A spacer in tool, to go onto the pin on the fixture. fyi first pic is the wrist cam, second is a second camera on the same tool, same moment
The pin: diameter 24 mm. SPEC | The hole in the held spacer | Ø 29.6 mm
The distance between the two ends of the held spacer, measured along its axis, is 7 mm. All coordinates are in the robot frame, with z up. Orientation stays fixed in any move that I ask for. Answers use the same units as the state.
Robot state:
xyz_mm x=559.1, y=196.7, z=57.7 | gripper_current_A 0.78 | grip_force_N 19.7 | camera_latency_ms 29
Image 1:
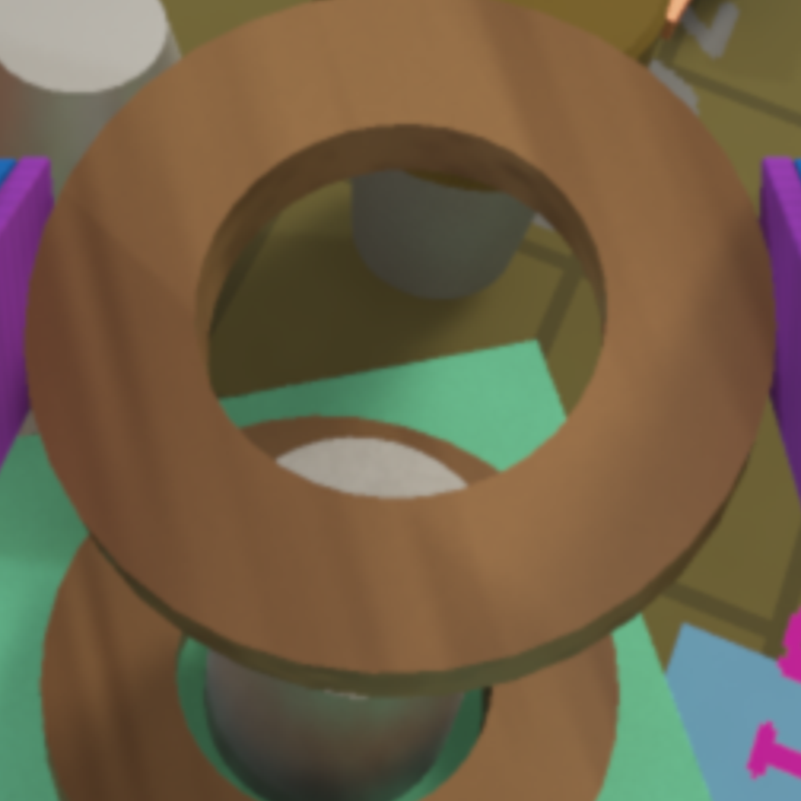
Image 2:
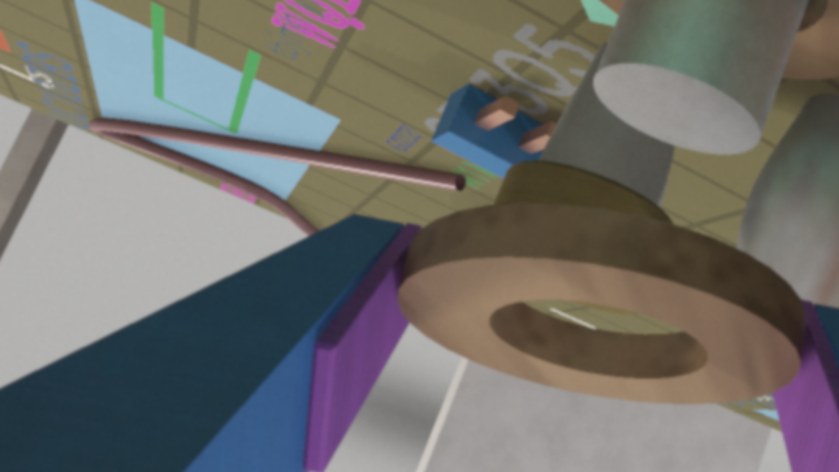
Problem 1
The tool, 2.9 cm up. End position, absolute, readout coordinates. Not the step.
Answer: x=559.1, y=196.7, z=86.7

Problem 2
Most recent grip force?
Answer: 19.7 N

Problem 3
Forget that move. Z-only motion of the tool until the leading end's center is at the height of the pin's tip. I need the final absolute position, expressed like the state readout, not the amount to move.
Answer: x=559.1, y=196.7, z=31.6
